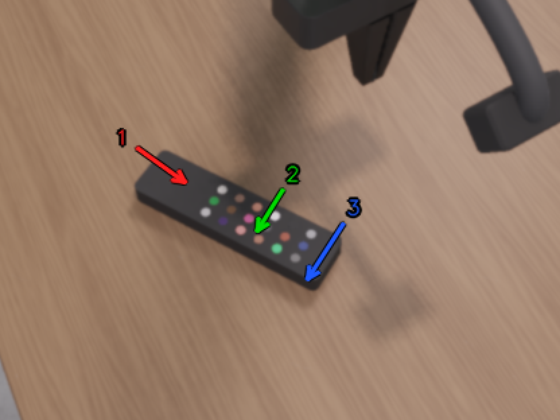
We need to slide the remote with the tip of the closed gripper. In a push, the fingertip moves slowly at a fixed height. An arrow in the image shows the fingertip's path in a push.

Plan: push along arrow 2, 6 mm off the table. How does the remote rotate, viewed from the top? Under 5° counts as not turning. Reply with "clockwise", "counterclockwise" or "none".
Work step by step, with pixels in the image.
The push goes from [282, 190] to [257, 230].
In the image, it goes mostly down.
The center of mass is at [236, 218].
The push's line passes right of the center of mass.
Pushing down, right of the center of mass, turns it clockwise.
Answer: clockwise
